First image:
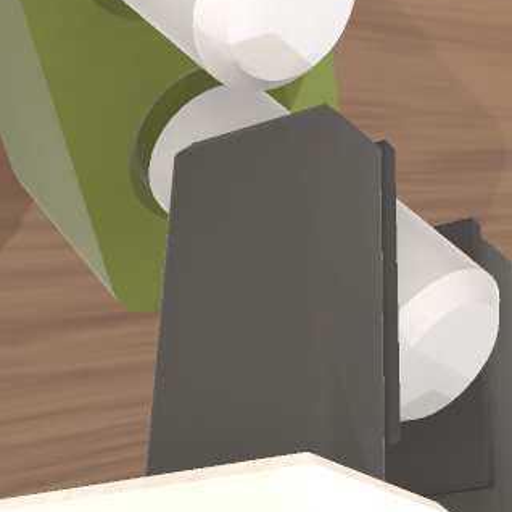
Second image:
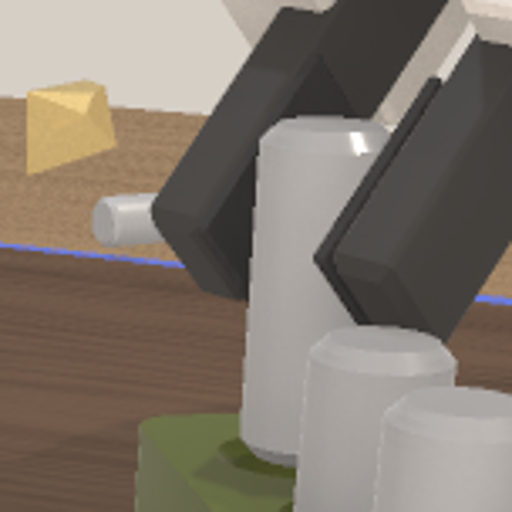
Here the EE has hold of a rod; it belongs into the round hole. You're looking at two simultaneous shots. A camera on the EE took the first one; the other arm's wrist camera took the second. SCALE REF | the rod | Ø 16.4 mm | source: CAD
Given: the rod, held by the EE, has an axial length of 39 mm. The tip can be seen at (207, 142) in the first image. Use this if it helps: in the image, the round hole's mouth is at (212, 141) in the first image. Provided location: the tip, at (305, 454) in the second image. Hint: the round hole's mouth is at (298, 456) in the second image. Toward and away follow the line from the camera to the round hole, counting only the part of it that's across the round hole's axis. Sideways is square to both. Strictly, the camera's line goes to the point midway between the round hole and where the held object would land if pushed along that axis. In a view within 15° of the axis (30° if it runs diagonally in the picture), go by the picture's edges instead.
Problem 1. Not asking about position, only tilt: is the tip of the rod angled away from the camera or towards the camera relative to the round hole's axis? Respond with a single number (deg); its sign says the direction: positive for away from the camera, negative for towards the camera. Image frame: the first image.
-1

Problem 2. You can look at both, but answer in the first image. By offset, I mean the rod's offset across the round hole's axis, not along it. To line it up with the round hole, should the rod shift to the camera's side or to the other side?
the other side
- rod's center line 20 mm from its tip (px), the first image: (316, 242)
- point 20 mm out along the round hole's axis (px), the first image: (319, 238)
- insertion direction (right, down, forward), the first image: [-0.63, -0.47, 0.62]
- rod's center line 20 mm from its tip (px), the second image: (318, 290)
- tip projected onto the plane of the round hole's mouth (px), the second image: (305, 456)
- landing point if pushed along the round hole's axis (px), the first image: (205, 141)

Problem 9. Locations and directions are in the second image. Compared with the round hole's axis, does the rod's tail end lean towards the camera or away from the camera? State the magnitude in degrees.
1 deg away
